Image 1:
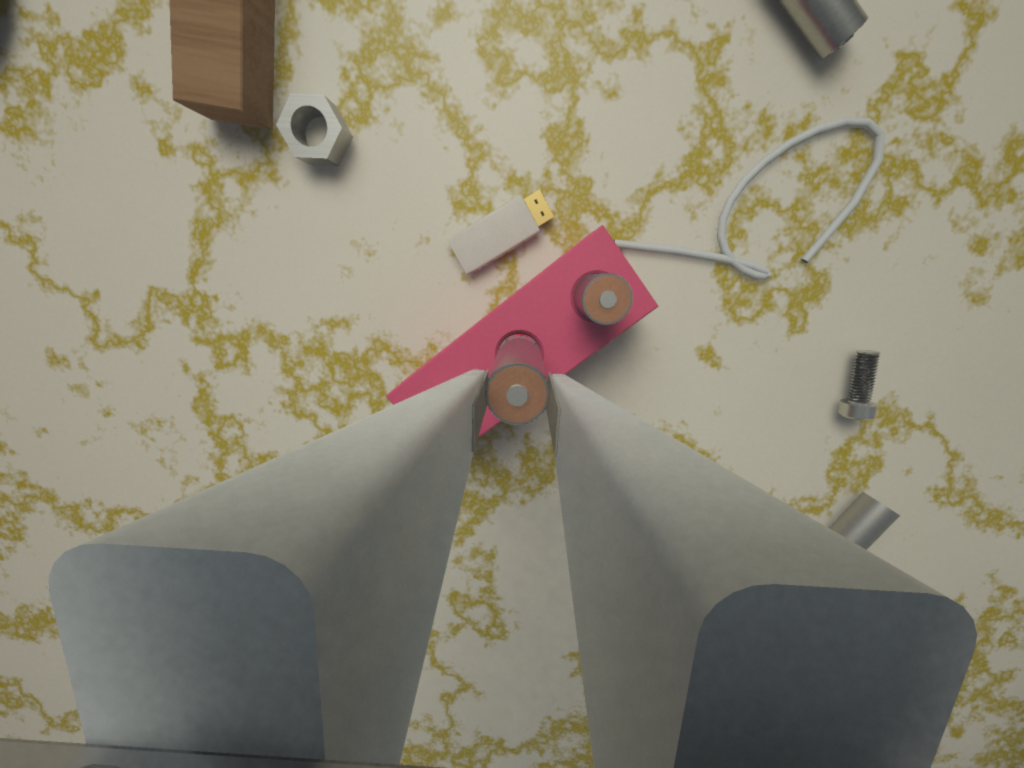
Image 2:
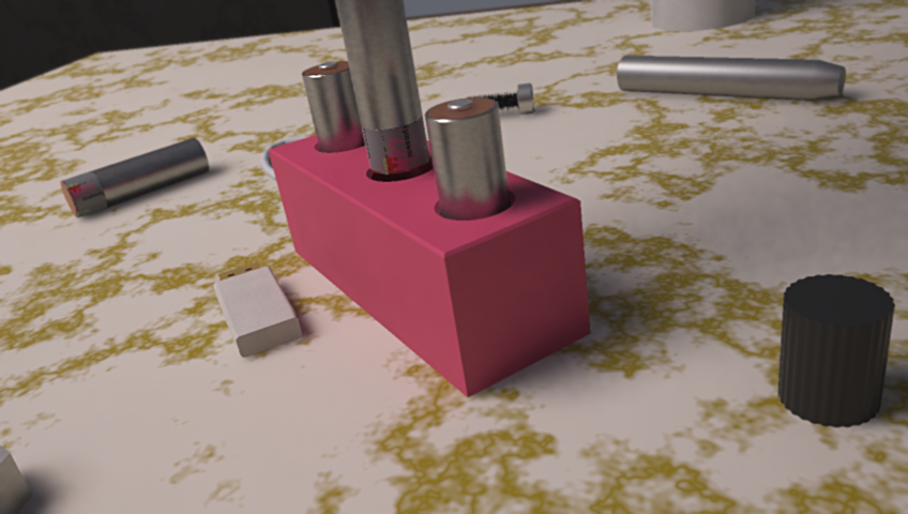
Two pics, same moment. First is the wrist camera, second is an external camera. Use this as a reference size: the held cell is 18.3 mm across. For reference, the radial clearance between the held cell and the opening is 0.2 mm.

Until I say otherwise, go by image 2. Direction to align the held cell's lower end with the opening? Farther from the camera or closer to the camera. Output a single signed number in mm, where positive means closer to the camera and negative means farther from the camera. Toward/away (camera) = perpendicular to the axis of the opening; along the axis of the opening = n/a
0.0
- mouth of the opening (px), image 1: (519, 354)
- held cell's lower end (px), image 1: (519, 355)
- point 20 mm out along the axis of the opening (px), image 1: (518, 363)
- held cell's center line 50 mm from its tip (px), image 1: (518, 382)
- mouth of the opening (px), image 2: (401, 168)
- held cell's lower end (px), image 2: (400, 163)
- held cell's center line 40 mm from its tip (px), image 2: (374, 28)
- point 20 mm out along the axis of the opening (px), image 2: (388, 103)
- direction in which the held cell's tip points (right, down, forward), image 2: [0.14, 0.88, 0.45]
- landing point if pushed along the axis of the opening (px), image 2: (400, 167)
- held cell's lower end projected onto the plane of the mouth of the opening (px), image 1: (519, 354)
